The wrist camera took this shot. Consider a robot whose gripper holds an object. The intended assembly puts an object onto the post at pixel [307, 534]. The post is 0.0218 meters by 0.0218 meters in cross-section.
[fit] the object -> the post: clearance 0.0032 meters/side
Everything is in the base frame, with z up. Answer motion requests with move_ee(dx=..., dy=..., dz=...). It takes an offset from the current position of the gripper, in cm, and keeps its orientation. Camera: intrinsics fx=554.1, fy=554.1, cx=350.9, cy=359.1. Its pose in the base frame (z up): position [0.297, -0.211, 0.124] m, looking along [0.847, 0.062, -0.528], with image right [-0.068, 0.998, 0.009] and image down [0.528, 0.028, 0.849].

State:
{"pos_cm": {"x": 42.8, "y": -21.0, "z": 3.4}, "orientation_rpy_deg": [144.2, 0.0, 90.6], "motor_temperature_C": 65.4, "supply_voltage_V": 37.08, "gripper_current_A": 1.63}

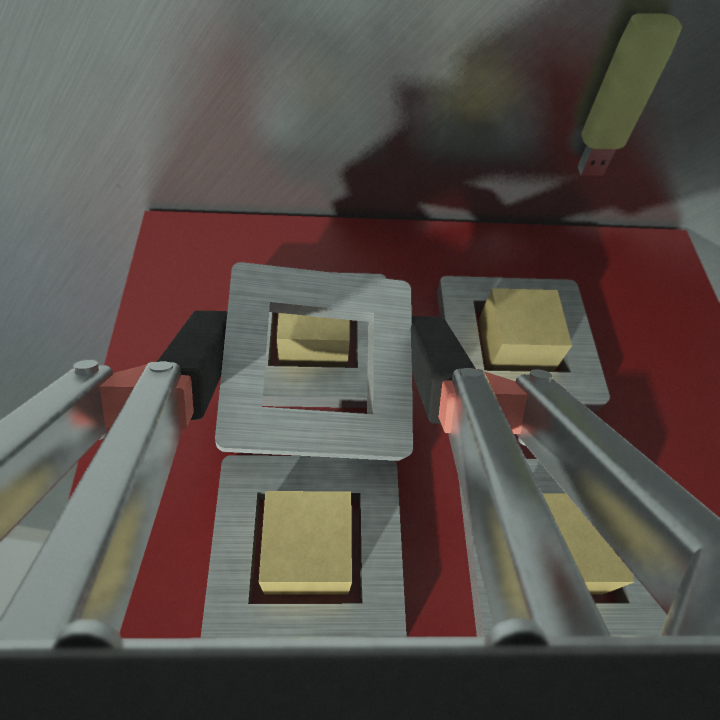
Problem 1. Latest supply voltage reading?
37.08 V
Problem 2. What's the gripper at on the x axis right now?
42.8
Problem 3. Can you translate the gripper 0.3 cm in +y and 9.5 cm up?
move_ee(dx=0.0, dy=0.3, dz=9.5)
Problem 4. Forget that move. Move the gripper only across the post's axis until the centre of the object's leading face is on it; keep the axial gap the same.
move_ee(dx=0.0, dy=-0.1, dz=4.3)
